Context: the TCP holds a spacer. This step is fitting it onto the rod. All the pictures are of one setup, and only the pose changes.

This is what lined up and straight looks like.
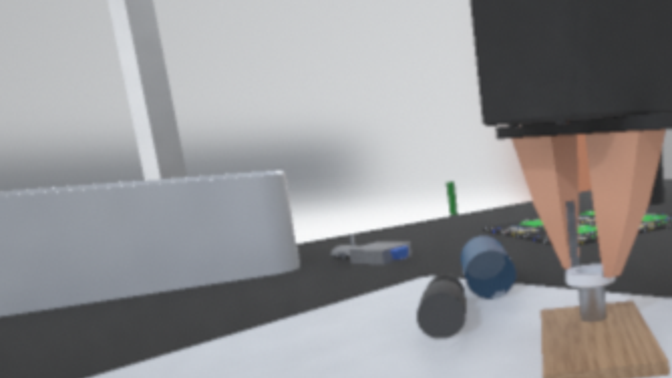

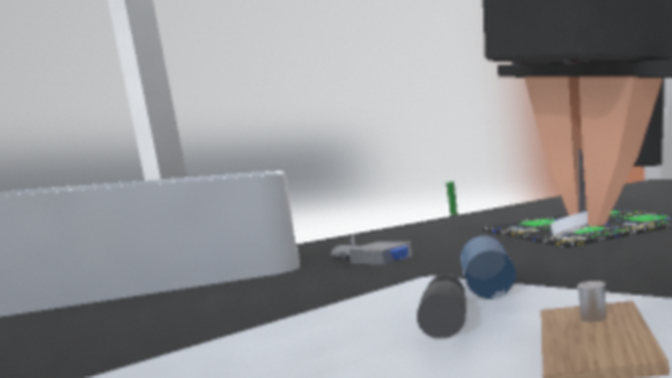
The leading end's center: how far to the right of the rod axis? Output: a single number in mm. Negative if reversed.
-4.3

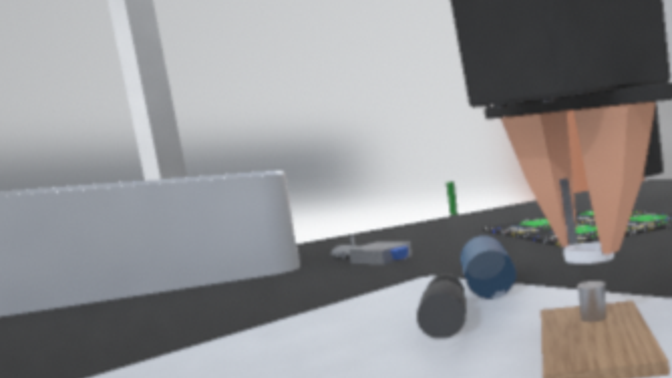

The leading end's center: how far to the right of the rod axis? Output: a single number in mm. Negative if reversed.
0.1

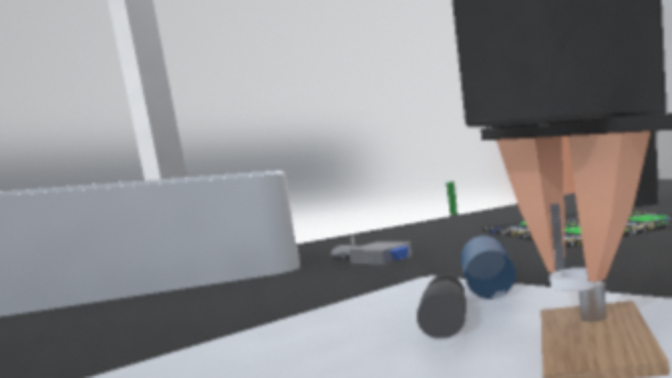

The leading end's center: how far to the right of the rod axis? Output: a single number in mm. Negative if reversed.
-6.8
